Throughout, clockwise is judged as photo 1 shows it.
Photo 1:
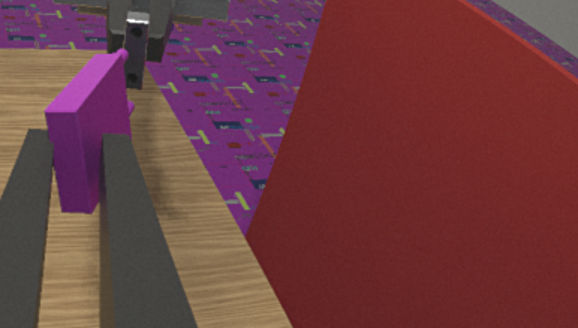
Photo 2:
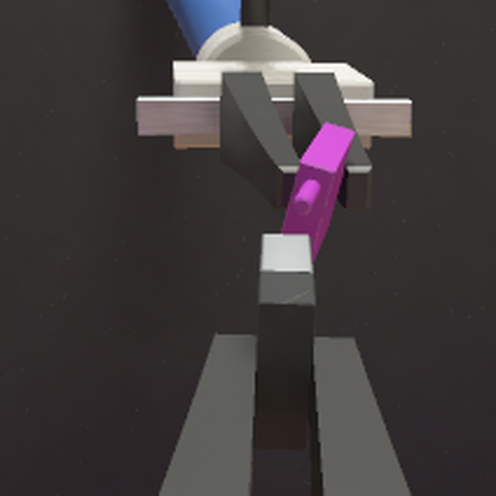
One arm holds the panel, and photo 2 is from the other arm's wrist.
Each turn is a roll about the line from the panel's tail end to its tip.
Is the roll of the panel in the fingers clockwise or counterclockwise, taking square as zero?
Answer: counterclockwise
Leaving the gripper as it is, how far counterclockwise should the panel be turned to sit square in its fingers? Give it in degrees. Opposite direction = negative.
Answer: -12
